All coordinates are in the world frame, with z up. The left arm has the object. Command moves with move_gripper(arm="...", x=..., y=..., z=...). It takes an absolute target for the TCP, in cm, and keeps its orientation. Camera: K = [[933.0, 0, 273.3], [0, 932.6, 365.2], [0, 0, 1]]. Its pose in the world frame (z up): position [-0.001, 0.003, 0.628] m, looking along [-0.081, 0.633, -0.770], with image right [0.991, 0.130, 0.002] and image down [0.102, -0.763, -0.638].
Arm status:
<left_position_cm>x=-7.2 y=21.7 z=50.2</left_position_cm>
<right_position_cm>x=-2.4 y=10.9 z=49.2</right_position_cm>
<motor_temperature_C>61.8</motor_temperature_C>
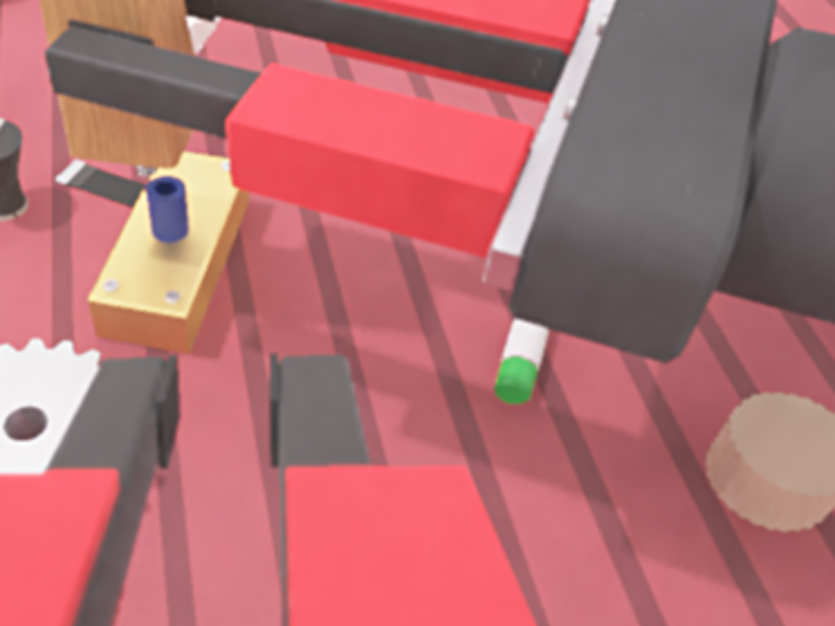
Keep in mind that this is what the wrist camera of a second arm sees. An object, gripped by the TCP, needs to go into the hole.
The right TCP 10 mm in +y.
move_gripper(arm="right", x=-2.4, y=11.9, z=49.2)

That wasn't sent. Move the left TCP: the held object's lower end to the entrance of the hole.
move_gripper(arm="left", x=-6.7, y=21.5, z=49.7)
